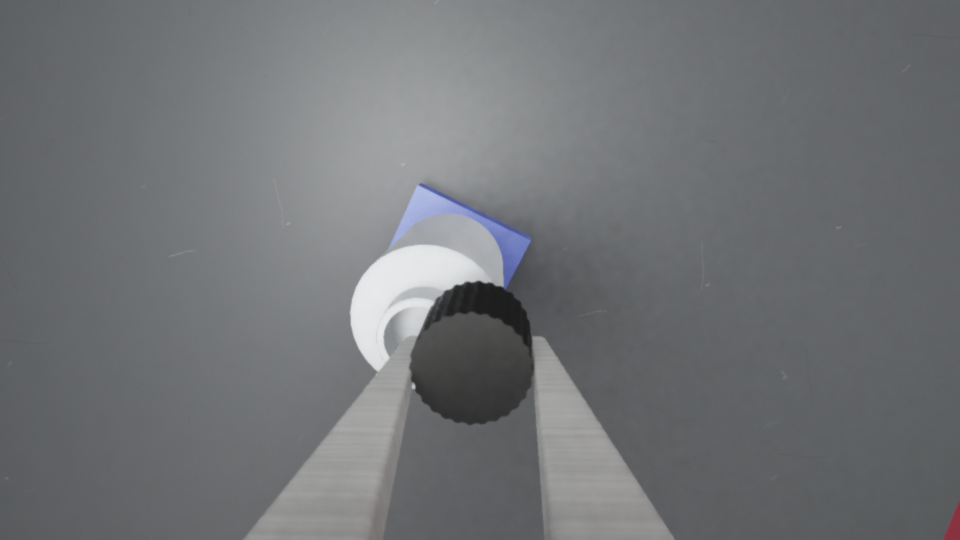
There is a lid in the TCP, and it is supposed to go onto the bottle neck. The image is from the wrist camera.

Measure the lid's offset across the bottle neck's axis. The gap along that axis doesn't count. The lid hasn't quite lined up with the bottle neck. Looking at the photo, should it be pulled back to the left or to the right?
It should be pulled back to the left.
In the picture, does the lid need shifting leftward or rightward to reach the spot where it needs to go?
It needs shifting leftward.
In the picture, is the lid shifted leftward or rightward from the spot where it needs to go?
It's shifted rightward.
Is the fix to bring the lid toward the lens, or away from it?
Away from the lens, 8.8 mm.
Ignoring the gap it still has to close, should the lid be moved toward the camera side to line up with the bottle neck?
No
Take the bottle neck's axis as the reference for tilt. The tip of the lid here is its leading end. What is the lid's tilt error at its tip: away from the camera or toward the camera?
The tip is off by 2.6° toward the camera.
